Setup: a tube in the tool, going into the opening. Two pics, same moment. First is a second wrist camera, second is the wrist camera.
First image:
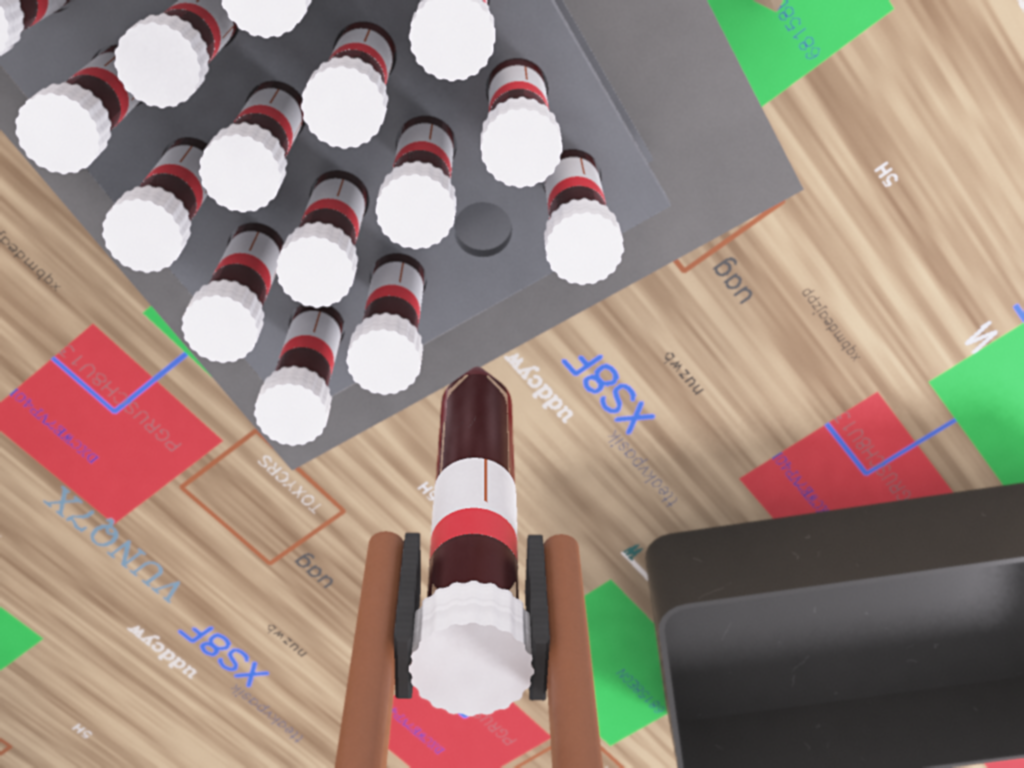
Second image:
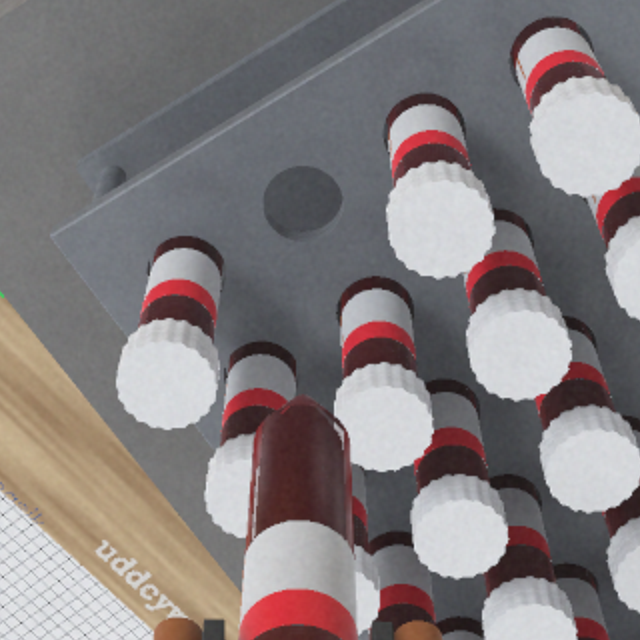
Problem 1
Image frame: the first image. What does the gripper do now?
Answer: Shift the tube 0.001 m right. Then push it straight in.
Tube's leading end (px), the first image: (477, 374)
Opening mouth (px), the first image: (482, 230)
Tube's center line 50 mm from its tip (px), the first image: (474, 534)
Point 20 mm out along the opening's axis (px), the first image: (482, 262)
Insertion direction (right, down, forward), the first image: [-0.01, -0.49, 0.87]
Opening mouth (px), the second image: (303, 204)
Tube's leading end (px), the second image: (302, 404)
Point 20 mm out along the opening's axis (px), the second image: (302, 248)
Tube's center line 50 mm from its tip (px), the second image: (298, 626)
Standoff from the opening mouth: 0.073 m
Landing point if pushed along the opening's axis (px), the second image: (306, 205)
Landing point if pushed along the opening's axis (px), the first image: (480, 228)
